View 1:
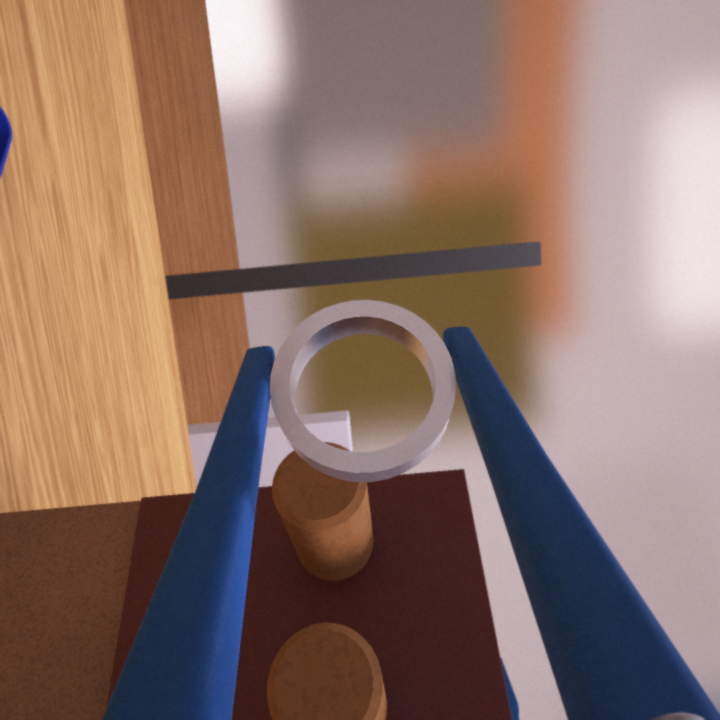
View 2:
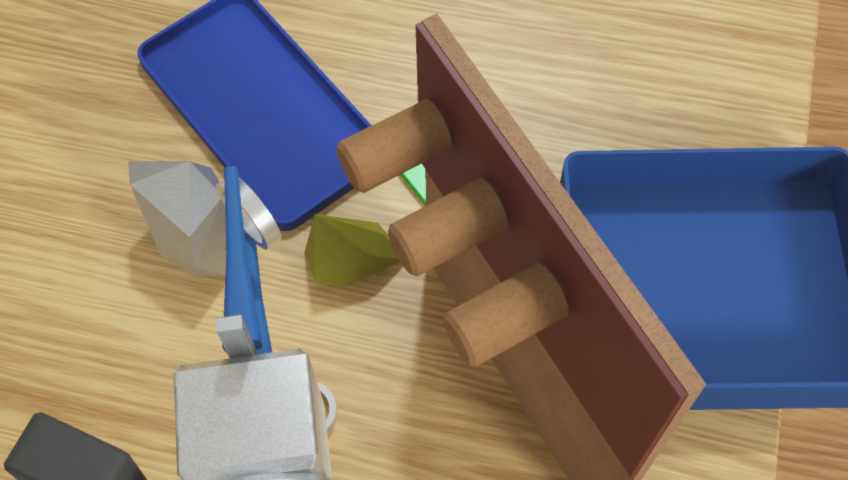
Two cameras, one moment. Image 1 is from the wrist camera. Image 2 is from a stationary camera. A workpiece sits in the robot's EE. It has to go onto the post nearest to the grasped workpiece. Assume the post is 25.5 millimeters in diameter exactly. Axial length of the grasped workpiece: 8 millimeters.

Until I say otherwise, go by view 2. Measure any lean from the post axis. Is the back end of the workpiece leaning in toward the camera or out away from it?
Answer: toward

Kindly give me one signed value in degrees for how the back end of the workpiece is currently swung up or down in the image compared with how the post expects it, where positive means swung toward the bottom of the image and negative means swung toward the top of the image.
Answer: +10°

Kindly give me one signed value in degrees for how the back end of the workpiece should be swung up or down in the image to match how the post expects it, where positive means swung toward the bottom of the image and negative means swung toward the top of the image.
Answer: -10°

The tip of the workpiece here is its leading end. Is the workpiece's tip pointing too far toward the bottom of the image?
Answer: No

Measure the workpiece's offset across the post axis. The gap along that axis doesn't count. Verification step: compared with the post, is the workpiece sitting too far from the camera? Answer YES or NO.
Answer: NO

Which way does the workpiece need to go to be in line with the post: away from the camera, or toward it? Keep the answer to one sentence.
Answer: It needs to go away from the camera.

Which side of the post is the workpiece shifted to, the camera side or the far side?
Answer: The camera side, 14 mm.

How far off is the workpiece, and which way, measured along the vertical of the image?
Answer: 3 mm toward the top

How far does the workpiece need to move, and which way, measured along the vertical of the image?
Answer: 3 mm toward the bottom
